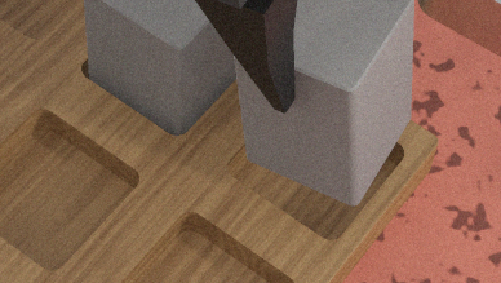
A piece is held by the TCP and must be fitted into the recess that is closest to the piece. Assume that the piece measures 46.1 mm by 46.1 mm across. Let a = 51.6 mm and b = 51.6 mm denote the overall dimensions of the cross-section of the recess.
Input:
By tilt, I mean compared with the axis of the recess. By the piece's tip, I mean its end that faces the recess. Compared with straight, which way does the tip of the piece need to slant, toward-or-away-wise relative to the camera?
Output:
Away from the camera
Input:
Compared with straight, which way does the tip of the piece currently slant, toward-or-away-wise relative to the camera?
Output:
Toward the camera
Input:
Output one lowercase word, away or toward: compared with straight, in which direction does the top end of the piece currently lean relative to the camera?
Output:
away
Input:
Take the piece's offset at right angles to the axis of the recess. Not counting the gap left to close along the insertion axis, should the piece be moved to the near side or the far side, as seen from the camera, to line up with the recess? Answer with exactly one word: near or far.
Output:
far
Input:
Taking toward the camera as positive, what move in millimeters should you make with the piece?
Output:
-1.5 mm
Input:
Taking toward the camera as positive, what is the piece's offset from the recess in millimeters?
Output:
1.5 mm
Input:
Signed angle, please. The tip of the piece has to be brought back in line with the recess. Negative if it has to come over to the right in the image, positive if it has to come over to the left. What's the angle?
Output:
8°
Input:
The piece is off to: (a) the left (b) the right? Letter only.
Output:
b
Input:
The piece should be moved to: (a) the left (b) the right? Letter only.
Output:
a
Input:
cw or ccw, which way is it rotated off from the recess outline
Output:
ccw
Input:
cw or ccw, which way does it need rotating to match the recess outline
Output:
cw
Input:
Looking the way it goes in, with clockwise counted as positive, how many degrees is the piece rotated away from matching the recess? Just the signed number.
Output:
-7
